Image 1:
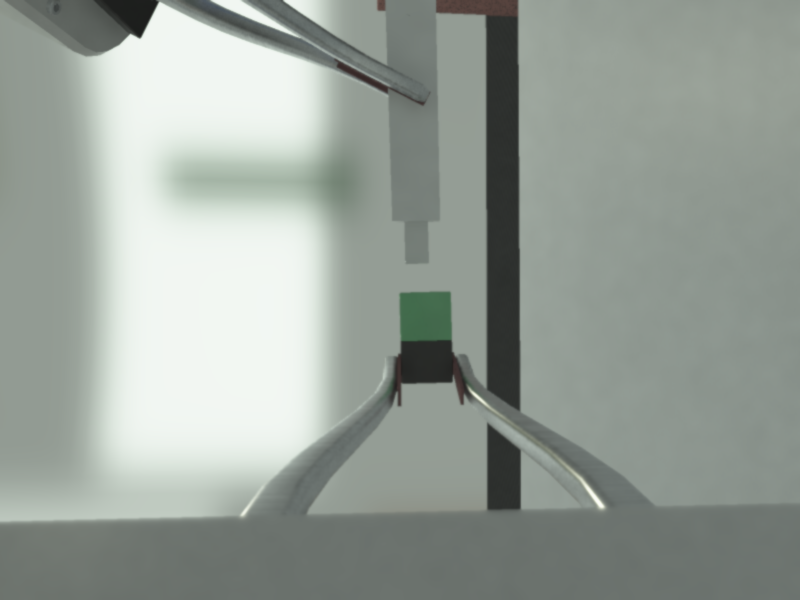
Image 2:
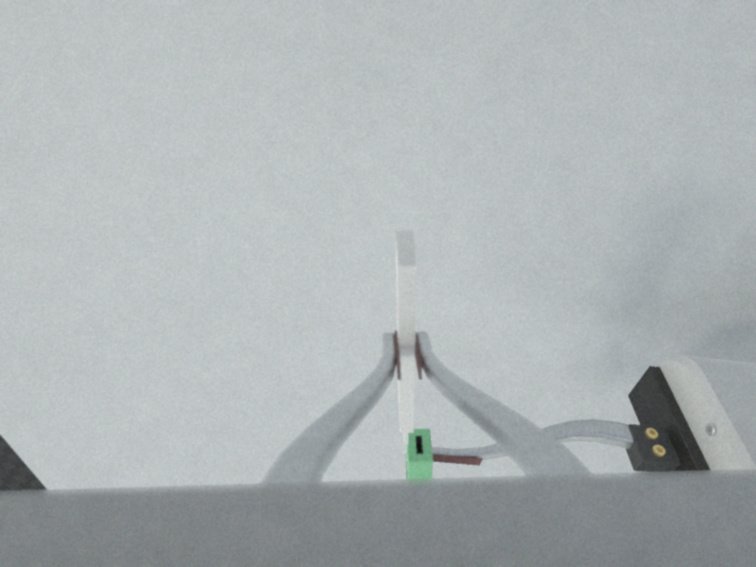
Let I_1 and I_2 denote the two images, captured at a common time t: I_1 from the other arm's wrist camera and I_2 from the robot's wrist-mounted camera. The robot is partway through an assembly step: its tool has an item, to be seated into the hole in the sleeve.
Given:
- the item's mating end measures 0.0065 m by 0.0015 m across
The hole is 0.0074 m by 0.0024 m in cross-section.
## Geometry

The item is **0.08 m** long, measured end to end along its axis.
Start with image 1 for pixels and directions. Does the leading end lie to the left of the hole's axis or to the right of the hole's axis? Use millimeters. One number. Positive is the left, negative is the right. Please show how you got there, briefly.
Leading end at (417, 263), hole at (424, 291)
Gap along the axis ≈ 7.8 mm
Pushed straight in, it lands at (417, 292)
Its miss has a component of 6.7 px to the left
Scale that way ≈ 3.68 px/mm
Offset = 6.7 / 3.68 = 1.8 mm
Final answer: 1.8
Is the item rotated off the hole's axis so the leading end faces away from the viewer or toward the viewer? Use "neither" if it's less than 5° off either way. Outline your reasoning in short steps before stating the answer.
Leading end at (417, 263)
50 mm back along its center line: (412, 81)
If it were straight, that would be at (412, 81)
The difference has a component of 0.0 px toward the viewer
At about 1.26 px/mm, that's 0.0 / 1.26 = 0.0 mm
Its rear end leans asin(0.0 / 50) = 0° that way
Final answer: neither
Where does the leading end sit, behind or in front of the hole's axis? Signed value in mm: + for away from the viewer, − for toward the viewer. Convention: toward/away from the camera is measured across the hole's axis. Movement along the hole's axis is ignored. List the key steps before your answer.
Image 1: leading end at (417, 263), hole at (424, 291)
Image 2: leading end at (405, 436), hole at (419, 444)
Let g be the gap along the axis, d the offset away from image 1's camera, and s the offset to the right in image 1
s ≈ -1.8 mm
In image 1 it looks 7.8 mm out along the axis: 1.0 g = 7.8
In image 2 it looks -4.6 mm across the axis (right is positive): -1.0 d - 0.06 s = -4.6
Solving: g = 7.8 mm, d = 4.7 mm
Final answer: 4.7
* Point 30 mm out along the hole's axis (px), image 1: (421, 179)
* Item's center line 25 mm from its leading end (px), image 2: (405, 389)
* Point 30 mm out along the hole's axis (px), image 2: (420, 390)
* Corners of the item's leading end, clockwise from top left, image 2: (403, 428), (407, 428), (408, 444), (403, 445)
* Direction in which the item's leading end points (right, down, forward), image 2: [0.03, 0.75, 0.66]
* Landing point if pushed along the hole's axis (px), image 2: (405, 449)
